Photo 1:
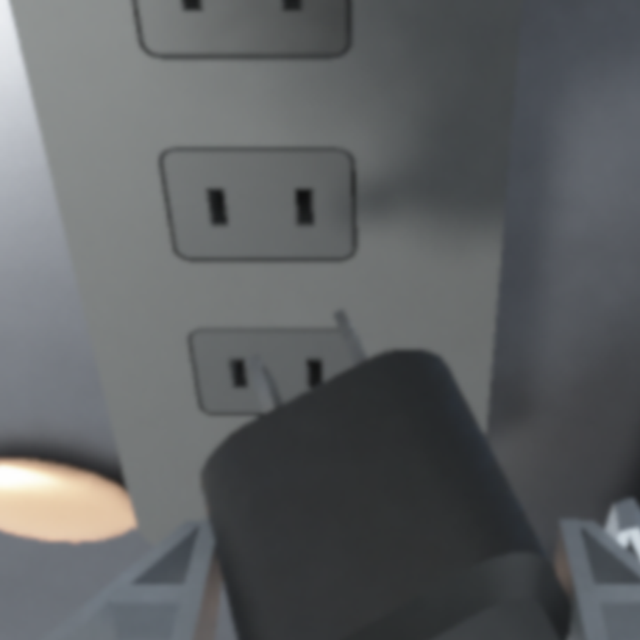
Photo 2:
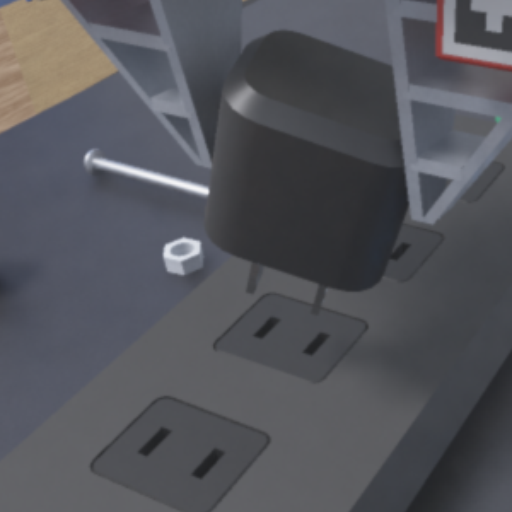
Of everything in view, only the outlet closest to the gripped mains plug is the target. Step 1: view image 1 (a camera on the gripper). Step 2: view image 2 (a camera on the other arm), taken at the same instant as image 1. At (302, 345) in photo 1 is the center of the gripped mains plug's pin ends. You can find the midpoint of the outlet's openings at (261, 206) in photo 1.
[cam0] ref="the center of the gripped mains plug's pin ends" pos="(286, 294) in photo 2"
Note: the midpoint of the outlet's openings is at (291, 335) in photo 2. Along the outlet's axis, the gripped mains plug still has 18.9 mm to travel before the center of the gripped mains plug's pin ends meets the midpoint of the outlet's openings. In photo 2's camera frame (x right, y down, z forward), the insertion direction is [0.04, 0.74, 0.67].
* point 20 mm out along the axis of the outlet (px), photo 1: (245, 311)
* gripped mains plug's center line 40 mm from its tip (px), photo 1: (407, 622)
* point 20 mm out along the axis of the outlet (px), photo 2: (278, 258)
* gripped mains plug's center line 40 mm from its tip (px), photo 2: (329, 123)
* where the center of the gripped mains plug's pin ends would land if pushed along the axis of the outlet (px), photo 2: (298, 367)
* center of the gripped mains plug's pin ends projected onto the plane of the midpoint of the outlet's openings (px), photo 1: (311, 246)
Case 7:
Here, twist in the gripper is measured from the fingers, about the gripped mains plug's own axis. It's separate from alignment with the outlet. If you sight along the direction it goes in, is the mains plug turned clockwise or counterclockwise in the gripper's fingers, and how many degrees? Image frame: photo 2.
Counterclockwise, 19.1 degrees
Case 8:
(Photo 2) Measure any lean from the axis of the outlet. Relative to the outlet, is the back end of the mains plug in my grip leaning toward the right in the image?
Yes
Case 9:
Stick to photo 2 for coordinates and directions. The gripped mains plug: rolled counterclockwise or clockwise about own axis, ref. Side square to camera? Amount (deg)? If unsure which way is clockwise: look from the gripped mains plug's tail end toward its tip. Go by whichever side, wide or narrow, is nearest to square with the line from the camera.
clockwise, 4.9 degrees
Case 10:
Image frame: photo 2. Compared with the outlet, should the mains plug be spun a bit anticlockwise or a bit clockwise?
clockwise
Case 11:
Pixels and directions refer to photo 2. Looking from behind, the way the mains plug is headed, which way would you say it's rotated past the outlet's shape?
Counterclockwise.
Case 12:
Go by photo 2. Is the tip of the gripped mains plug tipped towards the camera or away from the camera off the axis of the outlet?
away
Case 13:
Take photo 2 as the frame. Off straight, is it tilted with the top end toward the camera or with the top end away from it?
Top toward
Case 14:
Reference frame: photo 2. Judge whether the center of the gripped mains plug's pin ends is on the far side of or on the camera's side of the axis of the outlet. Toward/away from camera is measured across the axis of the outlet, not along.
camera's side
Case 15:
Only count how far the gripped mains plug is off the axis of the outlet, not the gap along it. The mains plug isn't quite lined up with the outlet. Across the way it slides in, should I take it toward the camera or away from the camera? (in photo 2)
away
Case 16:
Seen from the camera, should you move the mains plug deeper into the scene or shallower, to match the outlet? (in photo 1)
Shallower
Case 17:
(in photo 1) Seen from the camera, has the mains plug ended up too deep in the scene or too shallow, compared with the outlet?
Too deep
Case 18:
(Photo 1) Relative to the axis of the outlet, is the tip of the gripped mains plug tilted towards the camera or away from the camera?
away
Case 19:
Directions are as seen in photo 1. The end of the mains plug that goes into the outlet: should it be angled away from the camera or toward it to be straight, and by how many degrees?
Toward the camera, 4.7°
